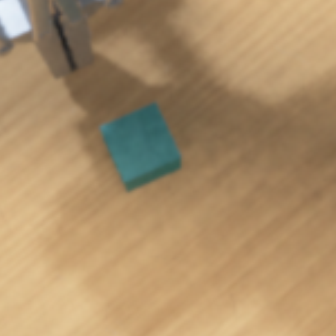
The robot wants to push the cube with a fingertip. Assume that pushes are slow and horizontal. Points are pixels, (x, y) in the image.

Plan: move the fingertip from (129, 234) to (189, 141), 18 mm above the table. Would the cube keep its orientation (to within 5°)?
No.
